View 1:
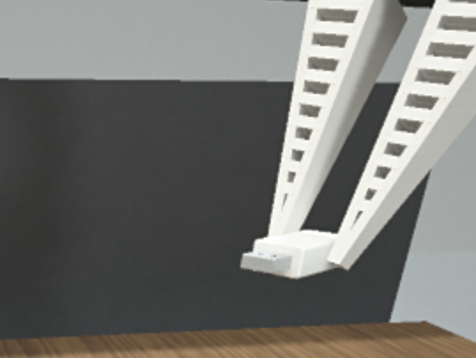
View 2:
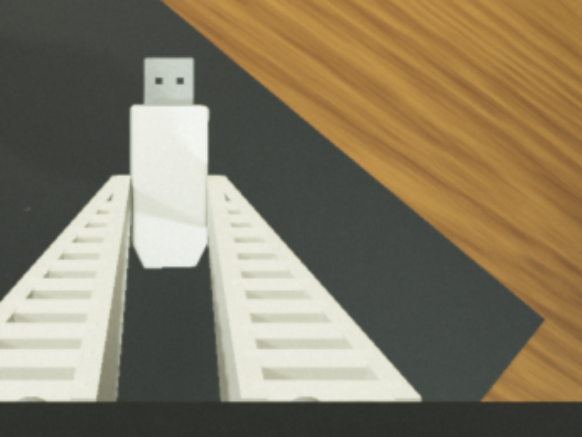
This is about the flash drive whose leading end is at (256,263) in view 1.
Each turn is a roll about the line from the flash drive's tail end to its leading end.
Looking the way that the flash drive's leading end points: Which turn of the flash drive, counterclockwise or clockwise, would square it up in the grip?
Counterclockwise
